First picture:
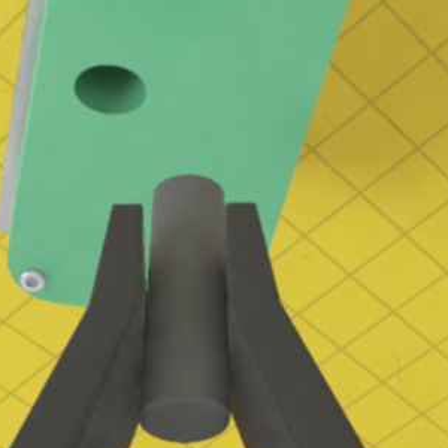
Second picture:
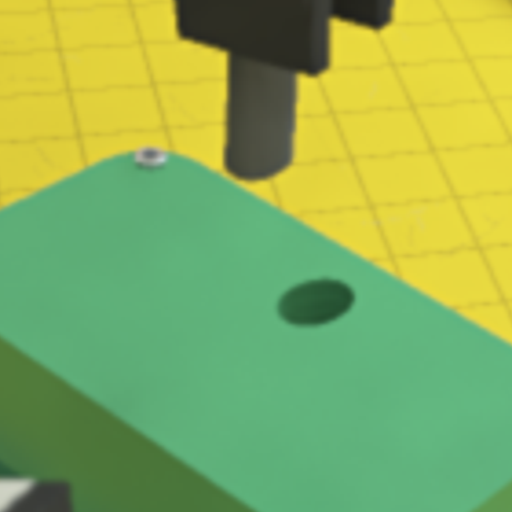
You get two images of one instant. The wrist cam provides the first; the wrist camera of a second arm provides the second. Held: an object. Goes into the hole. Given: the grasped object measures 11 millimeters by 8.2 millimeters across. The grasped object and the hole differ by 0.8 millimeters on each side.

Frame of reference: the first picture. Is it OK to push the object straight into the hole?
Not yet. Tilt the object's back end 3.6° right, pivoting on its tip. Turn it 13.0° clockwise, as seen from its back end. Move the object 12.0 mm left and 2.0 mm towards the camera. Then push it straight in.

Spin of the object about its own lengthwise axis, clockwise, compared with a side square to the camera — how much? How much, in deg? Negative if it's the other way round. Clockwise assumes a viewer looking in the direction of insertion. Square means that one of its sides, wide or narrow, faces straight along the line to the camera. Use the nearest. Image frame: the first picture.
-1.6

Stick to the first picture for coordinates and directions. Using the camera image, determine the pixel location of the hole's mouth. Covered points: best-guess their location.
[110, 89]

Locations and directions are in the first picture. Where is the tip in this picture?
[189, 193]

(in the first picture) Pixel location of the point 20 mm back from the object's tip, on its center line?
[187, 273]

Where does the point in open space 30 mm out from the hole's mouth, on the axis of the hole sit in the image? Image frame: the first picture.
[109, 187]

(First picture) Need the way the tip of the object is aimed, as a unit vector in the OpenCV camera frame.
[-0.01, -0.57, 0.82]

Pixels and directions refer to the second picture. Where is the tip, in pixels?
[258, 164]

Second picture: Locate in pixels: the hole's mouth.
[316, 302]

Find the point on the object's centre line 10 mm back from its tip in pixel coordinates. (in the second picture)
[262, 97]

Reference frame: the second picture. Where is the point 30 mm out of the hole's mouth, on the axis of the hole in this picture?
[319, 125]

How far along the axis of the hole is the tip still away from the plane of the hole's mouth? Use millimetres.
29.6 mm

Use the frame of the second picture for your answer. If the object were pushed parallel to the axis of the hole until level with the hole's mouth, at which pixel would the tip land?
[258, 341]

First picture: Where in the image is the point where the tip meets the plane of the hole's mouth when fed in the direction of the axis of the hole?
[180, 97]

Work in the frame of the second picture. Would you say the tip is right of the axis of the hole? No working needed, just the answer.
no

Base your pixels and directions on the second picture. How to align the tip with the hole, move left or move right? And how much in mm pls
8.0 mm right
